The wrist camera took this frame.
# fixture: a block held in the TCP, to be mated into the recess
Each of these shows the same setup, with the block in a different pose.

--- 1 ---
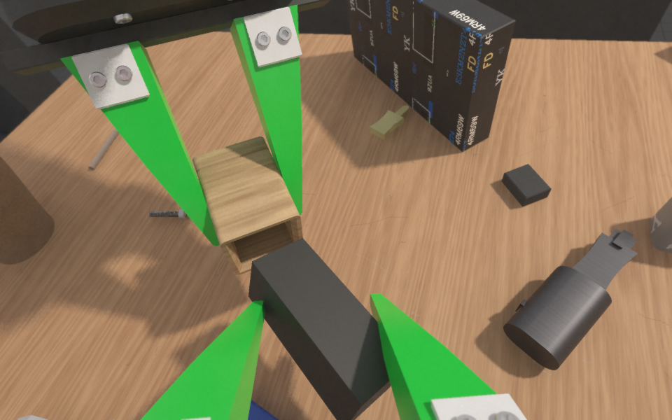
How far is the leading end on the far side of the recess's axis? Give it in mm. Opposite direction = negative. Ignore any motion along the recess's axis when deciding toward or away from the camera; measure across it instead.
-2.5

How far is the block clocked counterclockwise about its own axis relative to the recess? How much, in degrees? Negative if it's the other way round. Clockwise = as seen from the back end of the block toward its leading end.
-17.6

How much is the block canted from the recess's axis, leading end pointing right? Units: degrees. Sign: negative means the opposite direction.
-14.8

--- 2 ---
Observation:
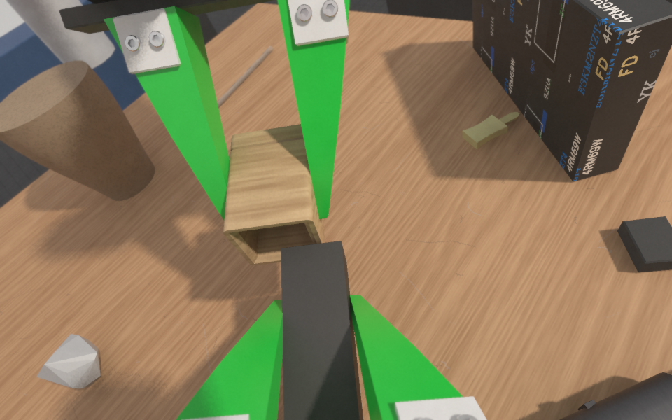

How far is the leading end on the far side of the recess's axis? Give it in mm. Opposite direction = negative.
7.0

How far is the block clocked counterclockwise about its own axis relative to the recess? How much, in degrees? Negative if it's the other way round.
-0.9

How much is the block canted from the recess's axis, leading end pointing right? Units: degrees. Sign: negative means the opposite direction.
-0.6

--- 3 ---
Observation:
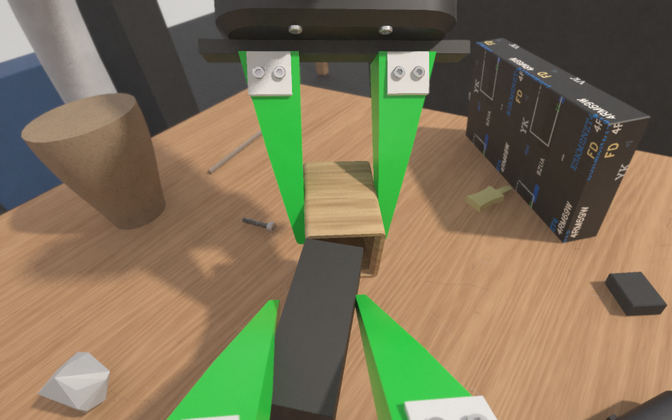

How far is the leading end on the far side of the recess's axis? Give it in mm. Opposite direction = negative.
-4.5

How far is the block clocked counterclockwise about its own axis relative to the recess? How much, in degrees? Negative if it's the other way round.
1.5

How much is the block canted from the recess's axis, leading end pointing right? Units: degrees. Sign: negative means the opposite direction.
15.6

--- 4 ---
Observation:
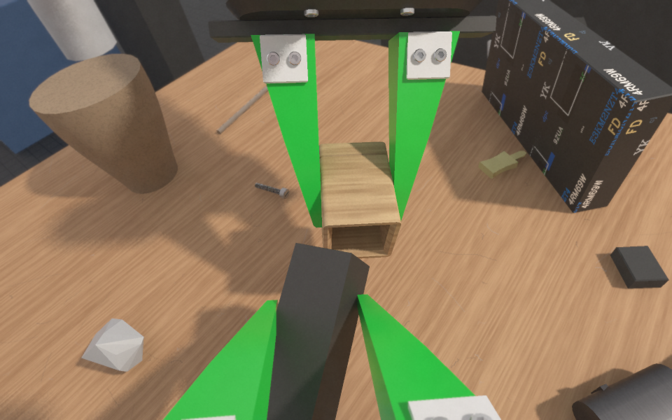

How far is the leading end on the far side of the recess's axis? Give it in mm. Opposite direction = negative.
-15.4

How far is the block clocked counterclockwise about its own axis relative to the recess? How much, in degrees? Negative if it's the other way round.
21.3

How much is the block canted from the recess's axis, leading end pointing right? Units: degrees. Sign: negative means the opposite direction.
19.3

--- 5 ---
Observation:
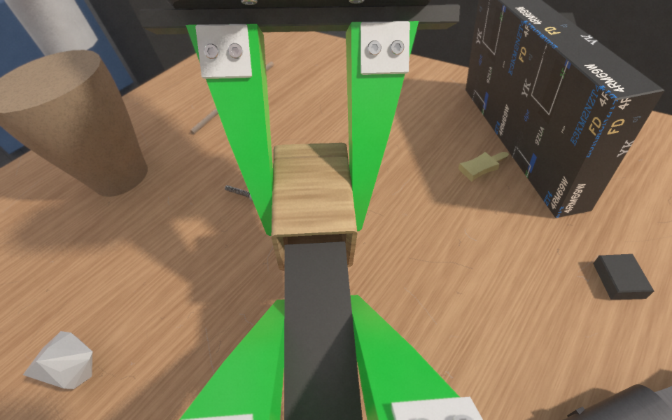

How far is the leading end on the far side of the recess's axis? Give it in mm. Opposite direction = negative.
0.0

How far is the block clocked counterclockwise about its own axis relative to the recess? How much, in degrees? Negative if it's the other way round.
0.0

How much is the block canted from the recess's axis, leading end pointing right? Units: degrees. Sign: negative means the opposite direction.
0.0

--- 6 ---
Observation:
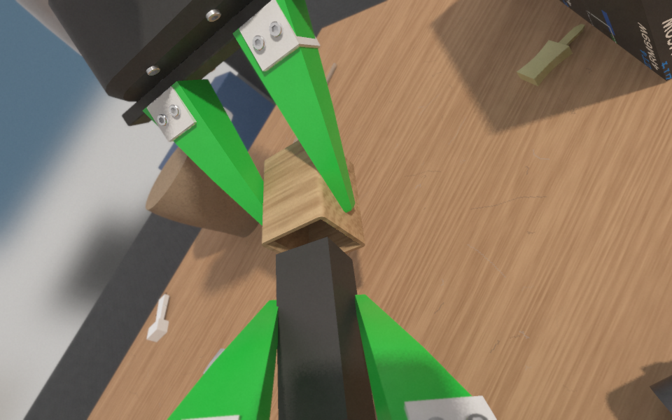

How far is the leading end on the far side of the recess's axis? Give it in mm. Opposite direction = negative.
-2.3

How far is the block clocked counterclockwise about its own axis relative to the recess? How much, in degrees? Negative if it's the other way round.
-9.4

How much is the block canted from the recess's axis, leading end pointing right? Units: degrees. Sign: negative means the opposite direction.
-1.2

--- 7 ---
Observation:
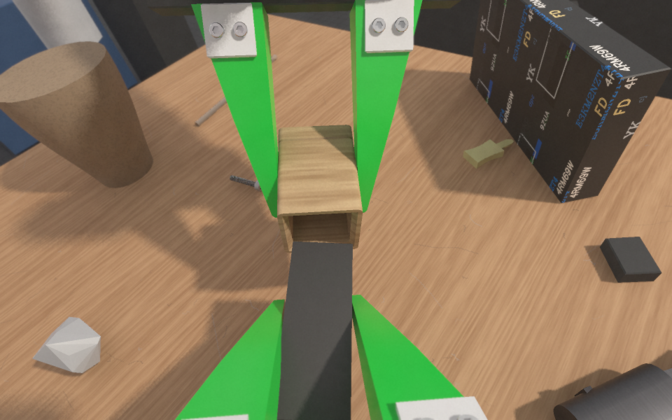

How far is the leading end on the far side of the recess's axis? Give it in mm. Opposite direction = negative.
5.0

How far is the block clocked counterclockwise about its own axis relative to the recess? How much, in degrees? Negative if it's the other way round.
-0.7

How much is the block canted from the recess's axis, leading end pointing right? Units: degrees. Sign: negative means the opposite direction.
6.2

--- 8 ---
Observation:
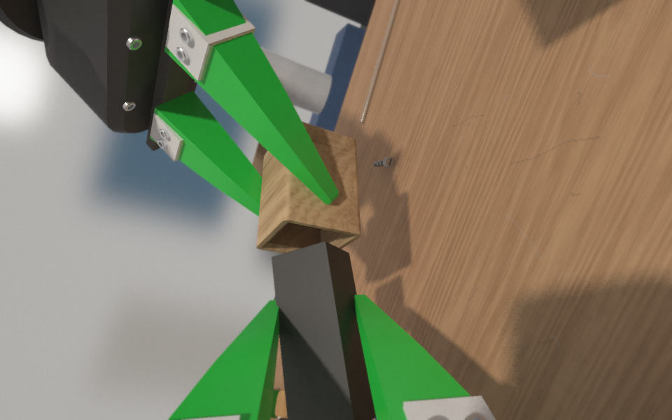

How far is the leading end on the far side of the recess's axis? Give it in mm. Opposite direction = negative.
1.0

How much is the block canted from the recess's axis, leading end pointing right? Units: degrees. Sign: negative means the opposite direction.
-8.5
